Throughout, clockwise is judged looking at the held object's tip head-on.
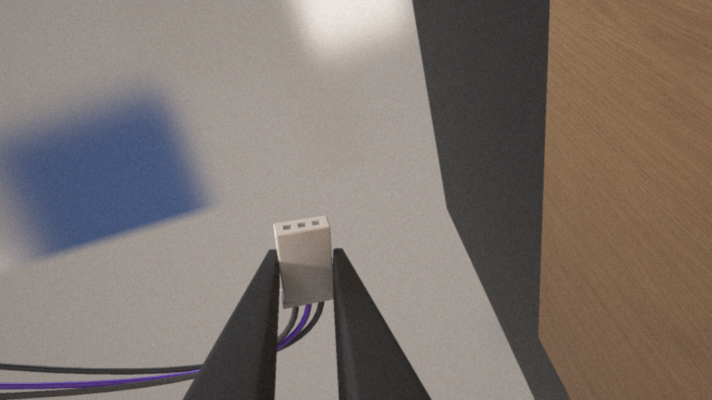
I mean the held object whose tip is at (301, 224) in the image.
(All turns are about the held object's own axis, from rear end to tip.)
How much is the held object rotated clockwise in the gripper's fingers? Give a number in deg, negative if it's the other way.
-9
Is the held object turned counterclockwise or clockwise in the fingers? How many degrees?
counterclockwise, 9°
